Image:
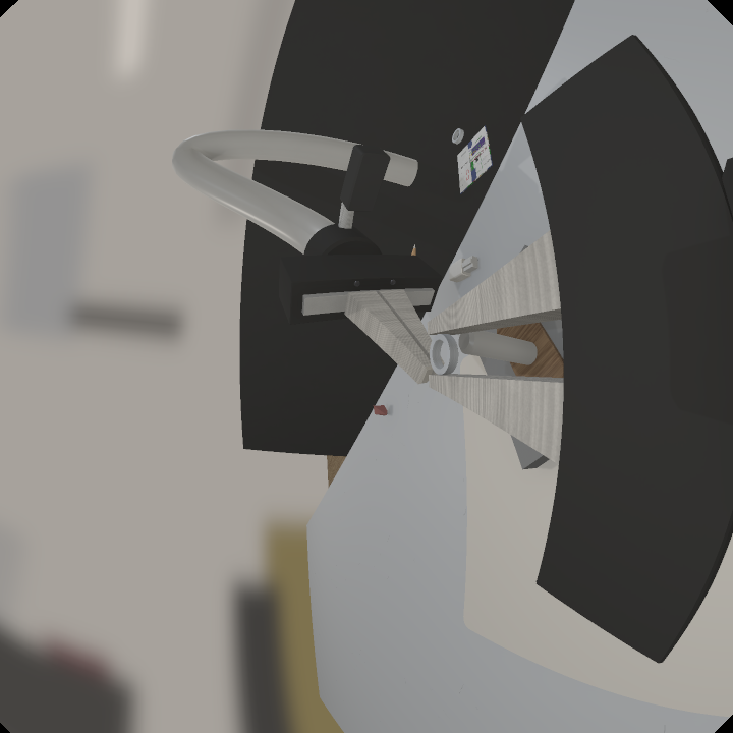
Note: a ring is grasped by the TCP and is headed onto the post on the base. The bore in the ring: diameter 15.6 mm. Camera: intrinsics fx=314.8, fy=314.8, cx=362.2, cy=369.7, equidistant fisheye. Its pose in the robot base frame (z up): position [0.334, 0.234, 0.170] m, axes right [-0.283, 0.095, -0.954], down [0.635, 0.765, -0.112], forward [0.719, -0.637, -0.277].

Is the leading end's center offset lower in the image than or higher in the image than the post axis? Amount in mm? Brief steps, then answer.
Leading end at [447, 354], post at [463, 340]
Gap along the axis ≈ 9.1 mm
Pushed straight on, it lands at [461, 356]
Its miss has a component of 16.4 px toward the bottom of the picture
Scale that way ≈ 1.82 px/mm
Offset = 16.4 / 1.82 = 9.0 mm
So: Lower, 9.0 mm

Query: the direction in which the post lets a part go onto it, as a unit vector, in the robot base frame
[0.00, 0.00, -1.00]

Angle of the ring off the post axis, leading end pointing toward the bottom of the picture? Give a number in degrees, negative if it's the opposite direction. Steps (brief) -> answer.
Leading end at [447, 354]
10 mm back along its center line: [431, 354]
If it were straight, that would be at [431, 351]
The difference has a component of 2.7 px toward the bottom of the picture
At about 1.91 px/mm, that's 2.7 / 1.91 = 1.4 mm
Its tail end leans asin(1.4 / 10) = 8° that way, so its leading end points toward the top of the picture
So: -8

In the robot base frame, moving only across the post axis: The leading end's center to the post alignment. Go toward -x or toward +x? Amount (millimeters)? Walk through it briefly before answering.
Move toward the bottom of the picture ≈ -9.0 mm, along [0.75, 0.66, 0.00]
Move further from the camera ≈ 0.3 mm, along [0.66, -0.75, 0.00]
x: -9.0 × 0.75 + 0.3 × 0.66 = -6.6 mm
So: -x, 6.6 mm

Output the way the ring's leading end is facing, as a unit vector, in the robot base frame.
[-0.09, -0.11, -0.99]

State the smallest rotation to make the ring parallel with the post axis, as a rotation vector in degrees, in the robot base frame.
[6, -5, 0]
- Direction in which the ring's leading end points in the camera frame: [0.96, -0.03, 0.28]
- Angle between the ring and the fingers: 90°
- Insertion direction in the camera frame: [0.95, 0.11, 0.28]
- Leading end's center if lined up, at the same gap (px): [450, 337]
